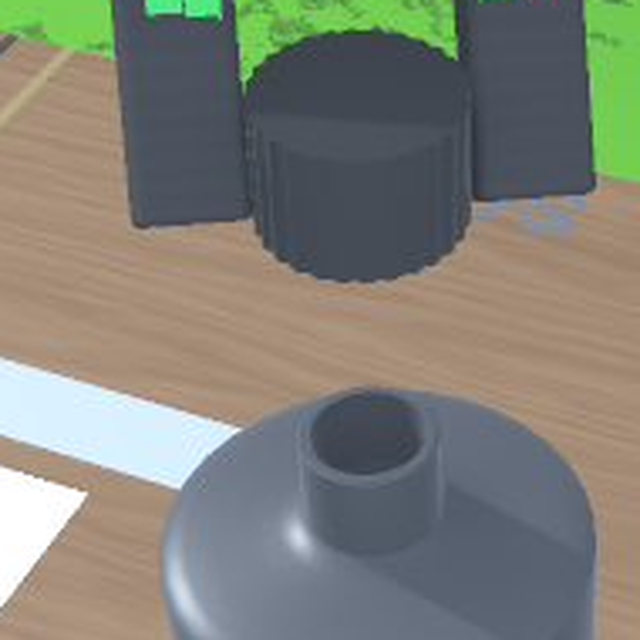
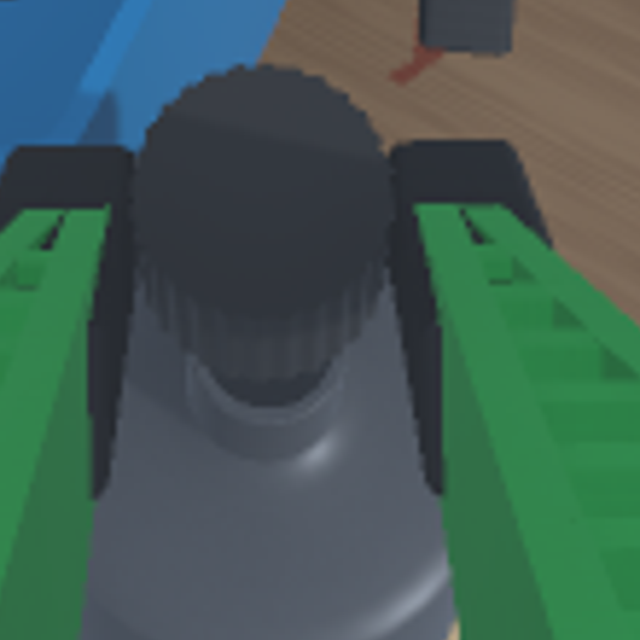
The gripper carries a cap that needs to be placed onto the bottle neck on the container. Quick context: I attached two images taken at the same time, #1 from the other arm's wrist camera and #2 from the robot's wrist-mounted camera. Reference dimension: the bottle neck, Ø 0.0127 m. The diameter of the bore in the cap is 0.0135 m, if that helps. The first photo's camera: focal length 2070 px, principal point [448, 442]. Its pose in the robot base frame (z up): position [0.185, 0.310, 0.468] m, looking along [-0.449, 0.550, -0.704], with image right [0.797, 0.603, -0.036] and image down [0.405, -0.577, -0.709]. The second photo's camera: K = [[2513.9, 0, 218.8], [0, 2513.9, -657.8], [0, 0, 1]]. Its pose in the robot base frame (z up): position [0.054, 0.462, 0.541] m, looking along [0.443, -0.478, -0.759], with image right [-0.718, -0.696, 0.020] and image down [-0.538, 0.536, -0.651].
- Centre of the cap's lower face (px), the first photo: [361, 213]
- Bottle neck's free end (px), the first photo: [367, 433]
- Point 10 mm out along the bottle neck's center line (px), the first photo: [360, 349]
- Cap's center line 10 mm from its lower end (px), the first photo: [358, 111]
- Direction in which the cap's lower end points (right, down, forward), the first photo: [0.00, 0.71, 0.70]
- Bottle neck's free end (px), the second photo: [267, 340]
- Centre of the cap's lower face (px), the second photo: [262, 253]
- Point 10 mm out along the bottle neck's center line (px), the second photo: [272, 293]
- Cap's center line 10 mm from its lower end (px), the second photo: [261, 198]
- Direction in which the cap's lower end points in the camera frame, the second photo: [0.02, 0.65, 0.76]
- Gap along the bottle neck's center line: 23 mm
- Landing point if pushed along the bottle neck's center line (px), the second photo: [253, 364]
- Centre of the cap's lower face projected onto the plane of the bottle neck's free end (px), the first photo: [378, 416]
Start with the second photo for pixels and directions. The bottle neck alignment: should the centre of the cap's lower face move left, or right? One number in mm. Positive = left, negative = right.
-1
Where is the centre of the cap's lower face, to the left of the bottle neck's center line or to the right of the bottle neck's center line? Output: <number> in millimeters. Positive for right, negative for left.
-1
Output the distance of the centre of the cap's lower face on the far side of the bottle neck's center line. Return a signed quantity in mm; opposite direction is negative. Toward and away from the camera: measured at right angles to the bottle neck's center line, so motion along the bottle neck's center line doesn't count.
-2
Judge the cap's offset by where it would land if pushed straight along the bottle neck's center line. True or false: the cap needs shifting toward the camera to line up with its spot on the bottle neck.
False
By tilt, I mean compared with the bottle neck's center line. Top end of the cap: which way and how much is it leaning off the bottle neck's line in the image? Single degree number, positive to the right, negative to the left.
-2°
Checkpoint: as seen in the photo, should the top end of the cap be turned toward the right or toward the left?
right
